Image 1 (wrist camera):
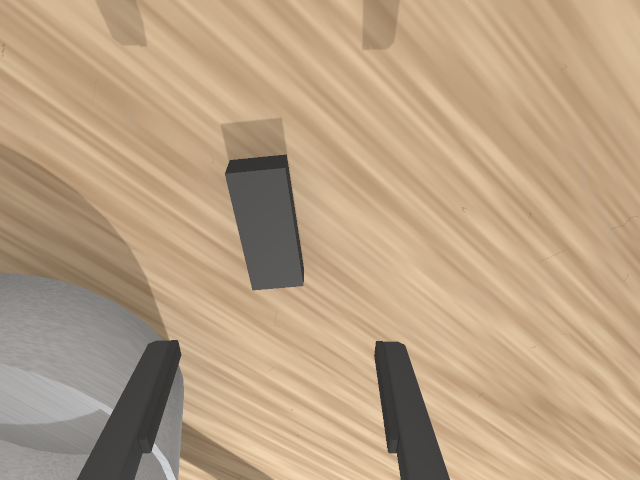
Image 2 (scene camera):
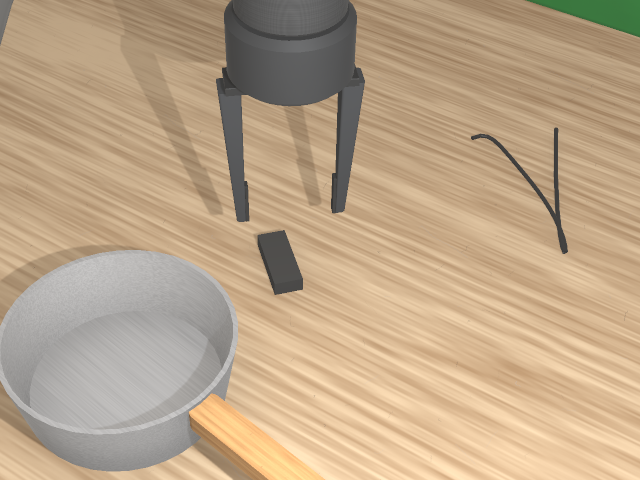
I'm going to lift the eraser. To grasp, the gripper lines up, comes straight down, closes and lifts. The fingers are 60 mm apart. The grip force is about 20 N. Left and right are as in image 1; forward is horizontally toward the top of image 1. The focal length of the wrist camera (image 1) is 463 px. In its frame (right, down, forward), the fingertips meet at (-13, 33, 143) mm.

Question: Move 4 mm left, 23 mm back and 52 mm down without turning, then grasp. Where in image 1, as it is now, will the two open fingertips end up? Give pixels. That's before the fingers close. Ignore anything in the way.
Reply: (208, 292) and (348, 293)

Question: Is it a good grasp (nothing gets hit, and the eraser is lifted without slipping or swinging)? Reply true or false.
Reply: false
